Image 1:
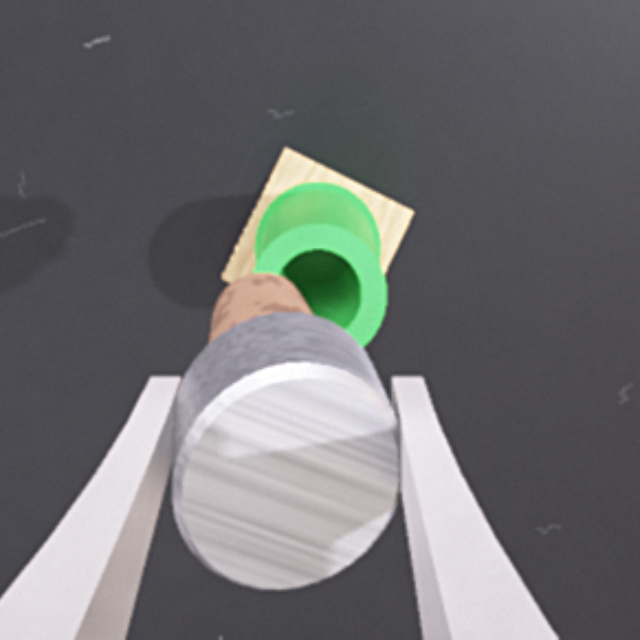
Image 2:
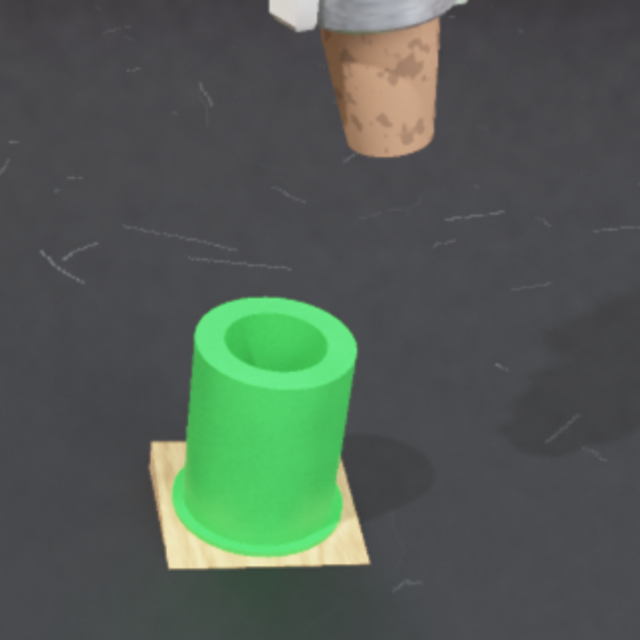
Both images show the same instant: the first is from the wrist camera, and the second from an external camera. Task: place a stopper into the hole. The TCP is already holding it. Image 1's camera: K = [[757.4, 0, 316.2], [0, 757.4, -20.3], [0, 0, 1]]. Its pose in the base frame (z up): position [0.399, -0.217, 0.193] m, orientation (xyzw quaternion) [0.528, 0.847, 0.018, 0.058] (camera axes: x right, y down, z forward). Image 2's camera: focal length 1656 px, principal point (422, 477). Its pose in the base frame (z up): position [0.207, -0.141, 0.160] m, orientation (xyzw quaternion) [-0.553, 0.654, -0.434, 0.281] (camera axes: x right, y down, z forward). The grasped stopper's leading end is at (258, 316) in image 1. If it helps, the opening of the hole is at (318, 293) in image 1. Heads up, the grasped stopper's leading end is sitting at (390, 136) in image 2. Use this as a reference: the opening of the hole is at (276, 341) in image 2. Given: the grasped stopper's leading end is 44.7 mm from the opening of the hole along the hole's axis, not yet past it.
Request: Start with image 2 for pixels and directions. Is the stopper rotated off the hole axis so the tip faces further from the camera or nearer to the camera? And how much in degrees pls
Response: 1° further
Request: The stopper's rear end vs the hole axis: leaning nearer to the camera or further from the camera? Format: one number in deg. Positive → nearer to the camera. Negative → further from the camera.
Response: 1
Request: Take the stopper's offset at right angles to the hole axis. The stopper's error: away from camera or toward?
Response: Toward the camera.
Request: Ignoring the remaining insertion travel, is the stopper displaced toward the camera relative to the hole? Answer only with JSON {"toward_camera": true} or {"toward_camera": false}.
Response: {"toward_camera": true}
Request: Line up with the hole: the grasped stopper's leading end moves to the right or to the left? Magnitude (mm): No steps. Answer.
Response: 14.4 mm left
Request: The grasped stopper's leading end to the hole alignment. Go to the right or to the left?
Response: left
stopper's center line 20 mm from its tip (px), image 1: (275, 394)
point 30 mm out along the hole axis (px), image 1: (318, 353)
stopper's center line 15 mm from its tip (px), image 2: (382, 49)
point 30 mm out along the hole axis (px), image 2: (294, 194)
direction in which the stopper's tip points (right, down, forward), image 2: [0.07, 0.78, 0.62]
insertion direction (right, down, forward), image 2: [-0.15, 0.78, 0.61]
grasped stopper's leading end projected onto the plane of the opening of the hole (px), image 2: (355, 362)
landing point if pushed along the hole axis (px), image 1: (274, 238)
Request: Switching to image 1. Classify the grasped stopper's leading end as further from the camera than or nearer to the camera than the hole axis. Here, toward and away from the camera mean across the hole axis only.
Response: nearer
